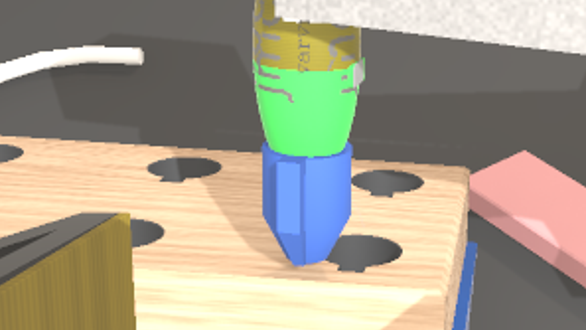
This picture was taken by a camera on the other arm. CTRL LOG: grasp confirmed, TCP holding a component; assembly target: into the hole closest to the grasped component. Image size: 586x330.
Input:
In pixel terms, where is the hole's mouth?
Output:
(359, 250)
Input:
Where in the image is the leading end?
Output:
(306, 255)
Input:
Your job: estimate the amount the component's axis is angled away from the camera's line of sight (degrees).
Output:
68
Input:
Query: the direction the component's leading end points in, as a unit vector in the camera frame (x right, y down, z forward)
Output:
[-0.05, 0.93, 0.35]
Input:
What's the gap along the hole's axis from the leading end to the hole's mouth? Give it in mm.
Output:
2.3 mm
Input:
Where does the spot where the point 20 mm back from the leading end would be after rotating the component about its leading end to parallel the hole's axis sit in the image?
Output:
(307, 159)
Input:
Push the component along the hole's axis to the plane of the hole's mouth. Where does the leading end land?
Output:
(306, 266)
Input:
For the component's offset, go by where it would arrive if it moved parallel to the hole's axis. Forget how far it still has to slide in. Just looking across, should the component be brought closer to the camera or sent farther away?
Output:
farther away
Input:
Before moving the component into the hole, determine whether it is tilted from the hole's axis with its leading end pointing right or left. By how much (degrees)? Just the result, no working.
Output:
0 degrees
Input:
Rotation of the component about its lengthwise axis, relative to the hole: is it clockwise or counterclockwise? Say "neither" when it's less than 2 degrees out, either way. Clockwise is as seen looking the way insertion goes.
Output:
Clockwise
